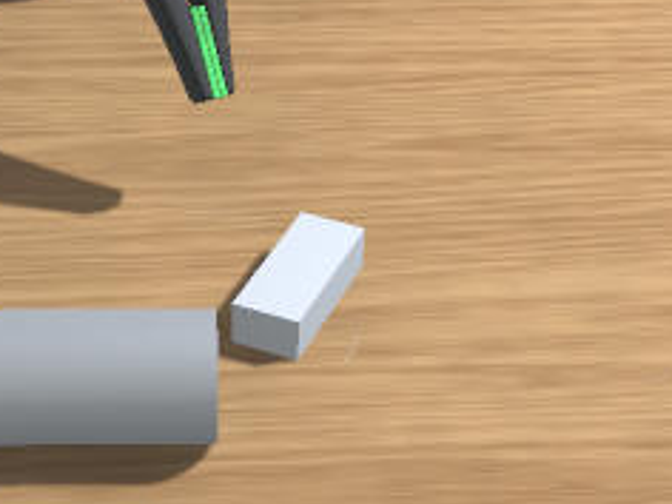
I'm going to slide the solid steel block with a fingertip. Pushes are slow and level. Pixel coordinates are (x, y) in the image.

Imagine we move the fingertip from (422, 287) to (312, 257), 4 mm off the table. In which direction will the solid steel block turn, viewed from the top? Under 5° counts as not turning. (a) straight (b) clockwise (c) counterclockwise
c
